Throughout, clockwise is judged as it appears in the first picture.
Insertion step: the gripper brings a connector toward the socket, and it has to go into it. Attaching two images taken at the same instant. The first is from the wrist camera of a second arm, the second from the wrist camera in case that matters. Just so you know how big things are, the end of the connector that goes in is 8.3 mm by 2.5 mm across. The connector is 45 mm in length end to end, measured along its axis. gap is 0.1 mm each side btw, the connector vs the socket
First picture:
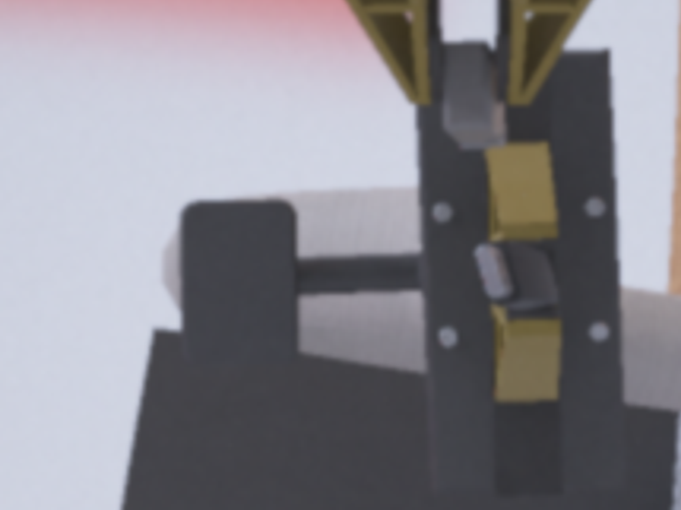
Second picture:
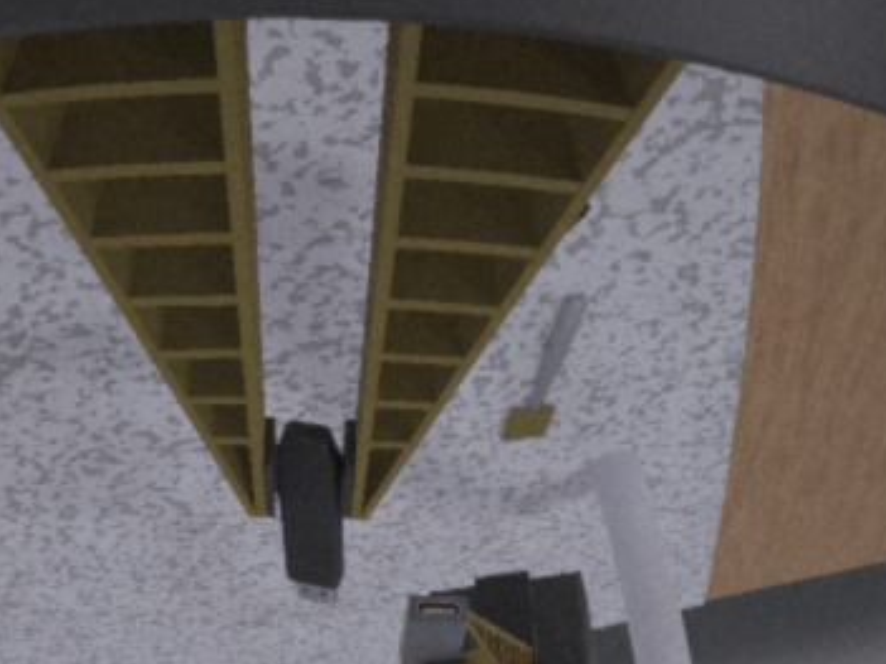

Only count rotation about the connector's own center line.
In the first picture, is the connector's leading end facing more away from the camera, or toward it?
toward
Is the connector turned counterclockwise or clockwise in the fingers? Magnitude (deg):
counterclockwise, 15°
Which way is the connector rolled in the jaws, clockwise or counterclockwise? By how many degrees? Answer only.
counterclockwise, 15°
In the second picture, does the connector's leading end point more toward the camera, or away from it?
away
